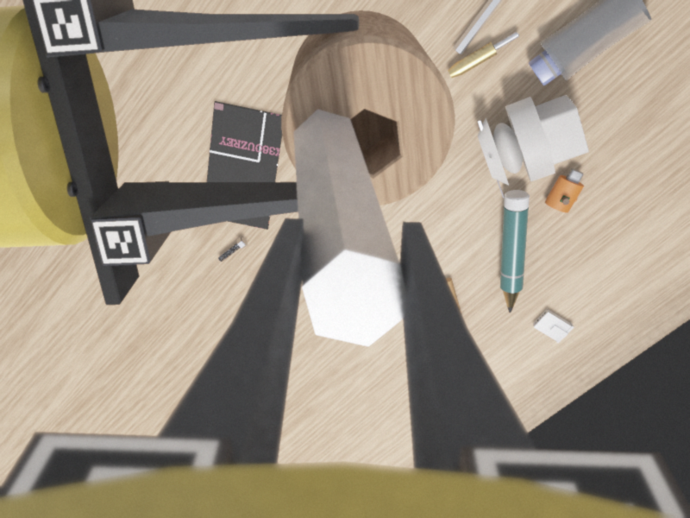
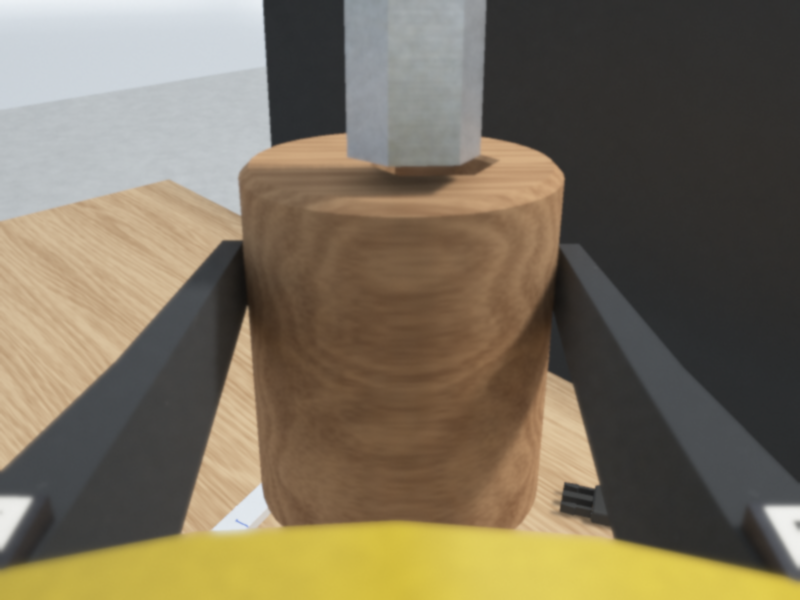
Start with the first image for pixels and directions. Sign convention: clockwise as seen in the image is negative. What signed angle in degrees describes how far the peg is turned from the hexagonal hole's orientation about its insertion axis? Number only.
4

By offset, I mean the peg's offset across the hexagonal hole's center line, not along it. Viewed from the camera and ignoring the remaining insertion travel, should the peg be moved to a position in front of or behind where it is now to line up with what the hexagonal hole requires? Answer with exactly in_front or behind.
behind

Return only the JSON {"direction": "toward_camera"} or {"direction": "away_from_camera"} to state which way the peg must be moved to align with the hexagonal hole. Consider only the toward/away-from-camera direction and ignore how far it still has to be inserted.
{"direction": "away_from_camera"}

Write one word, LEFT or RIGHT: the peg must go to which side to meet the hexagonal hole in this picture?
RIGHT

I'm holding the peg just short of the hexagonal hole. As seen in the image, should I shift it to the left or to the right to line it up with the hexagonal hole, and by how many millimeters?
To the right, 13 mm

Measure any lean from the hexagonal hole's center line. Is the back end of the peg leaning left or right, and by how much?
Right, 4°

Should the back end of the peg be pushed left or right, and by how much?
Left, 4°

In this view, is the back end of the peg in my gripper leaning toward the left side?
No
